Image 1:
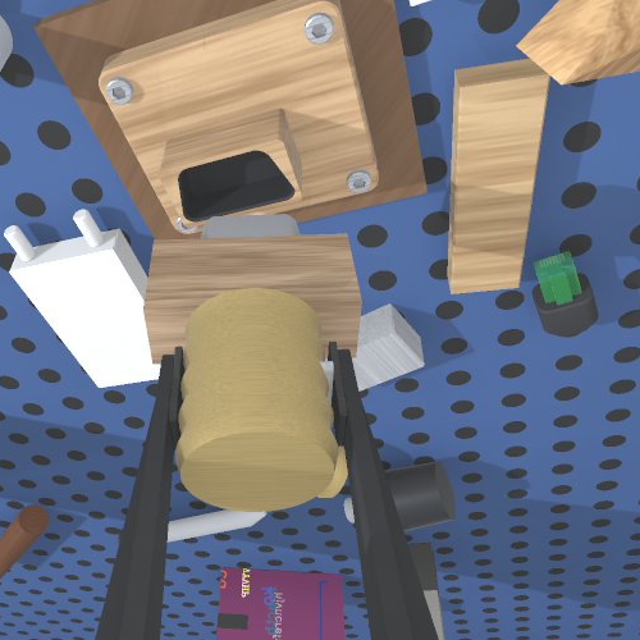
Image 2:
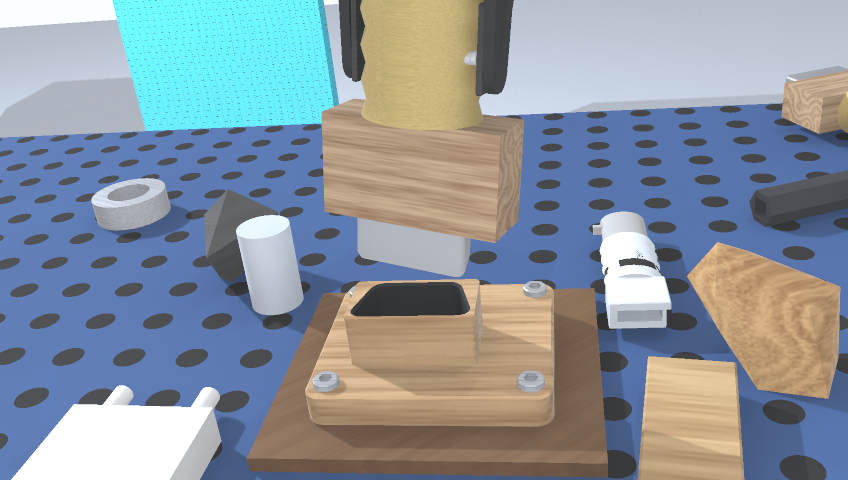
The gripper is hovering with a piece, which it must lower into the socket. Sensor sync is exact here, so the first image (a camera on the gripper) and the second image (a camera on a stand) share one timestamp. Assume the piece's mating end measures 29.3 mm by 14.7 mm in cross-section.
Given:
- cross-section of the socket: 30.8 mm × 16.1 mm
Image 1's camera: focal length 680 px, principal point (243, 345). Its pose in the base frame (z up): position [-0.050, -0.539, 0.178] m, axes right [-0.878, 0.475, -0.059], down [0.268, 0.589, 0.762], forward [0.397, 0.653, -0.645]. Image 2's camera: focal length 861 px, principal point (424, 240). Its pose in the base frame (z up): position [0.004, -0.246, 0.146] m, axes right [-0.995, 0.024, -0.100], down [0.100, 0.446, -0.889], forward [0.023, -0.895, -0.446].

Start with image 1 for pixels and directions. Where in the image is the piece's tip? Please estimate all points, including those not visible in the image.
(250, 238)

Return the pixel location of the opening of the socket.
(230, 186)

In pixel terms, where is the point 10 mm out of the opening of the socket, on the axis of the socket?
(227, 210)

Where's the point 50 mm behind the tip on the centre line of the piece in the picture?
(254, 377)

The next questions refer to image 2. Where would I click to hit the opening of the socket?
(412, 298)

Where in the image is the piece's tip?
(419, 257)

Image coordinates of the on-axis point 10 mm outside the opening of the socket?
(408, 266)

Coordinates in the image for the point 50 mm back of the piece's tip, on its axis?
(422, 60)

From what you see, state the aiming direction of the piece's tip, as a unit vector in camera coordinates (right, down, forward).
[-0.01, 0.93, 0.38]

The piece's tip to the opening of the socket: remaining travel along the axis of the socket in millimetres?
15.8 mm

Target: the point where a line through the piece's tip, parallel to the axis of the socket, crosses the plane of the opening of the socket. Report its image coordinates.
(426, 310)

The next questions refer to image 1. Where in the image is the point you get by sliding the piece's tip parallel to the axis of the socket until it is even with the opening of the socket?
(253, 200)

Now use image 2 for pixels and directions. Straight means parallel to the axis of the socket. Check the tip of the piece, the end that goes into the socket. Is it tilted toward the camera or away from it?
Toward the camera

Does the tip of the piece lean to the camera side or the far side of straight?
It leans to the camera side, by 4°.

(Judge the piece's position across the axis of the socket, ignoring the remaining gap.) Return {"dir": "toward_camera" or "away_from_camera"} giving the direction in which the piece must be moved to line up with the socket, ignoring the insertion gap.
{"dir": "away_from_camera"}

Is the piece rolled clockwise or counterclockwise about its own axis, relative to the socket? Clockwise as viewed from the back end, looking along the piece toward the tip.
Clockwise

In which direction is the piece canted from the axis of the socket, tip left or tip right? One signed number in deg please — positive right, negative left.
-7

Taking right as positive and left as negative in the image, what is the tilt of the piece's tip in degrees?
-7°
